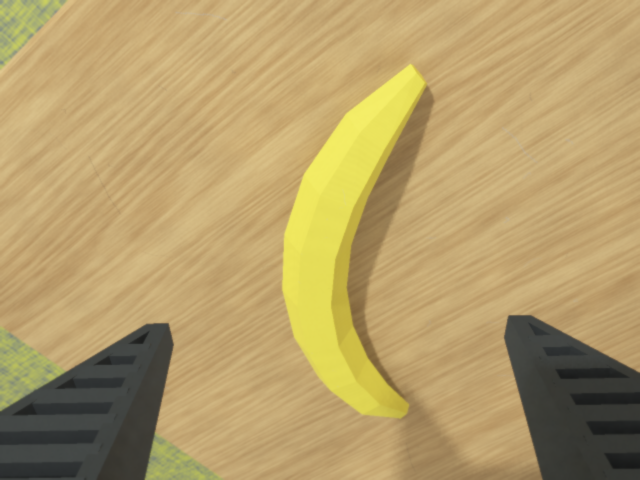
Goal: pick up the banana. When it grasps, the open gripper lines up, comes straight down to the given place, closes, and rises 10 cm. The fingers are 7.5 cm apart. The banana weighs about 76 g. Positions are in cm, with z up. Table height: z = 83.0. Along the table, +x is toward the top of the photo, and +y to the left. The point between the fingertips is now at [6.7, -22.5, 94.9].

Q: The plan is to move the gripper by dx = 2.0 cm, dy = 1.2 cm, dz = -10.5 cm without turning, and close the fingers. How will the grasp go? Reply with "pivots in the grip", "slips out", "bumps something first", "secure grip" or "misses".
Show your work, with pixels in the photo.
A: Open fingertips: [193, 87] and [405, 80]
Their height above the table: 1.4 cm
Way in: clear.
Between the pads: nothing. They close 0.2 cm short of it.
Answer: misses

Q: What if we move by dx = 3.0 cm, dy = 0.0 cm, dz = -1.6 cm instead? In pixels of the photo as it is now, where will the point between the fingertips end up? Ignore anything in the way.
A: [338, 177]

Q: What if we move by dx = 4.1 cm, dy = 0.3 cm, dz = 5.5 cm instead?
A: [320, 400]

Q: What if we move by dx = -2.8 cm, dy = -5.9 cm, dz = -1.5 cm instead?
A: [549, 368]

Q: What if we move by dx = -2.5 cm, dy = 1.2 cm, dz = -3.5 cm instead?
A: [291, 313]

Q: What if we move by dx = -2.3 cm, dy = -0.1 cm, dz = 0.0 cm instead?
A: [337, 400]

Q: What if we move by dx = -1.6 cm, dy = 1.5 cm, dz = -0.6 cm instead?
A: [276, 359]

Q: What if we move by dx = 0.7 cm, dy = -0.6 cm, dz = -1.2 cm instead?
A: [361, 271]
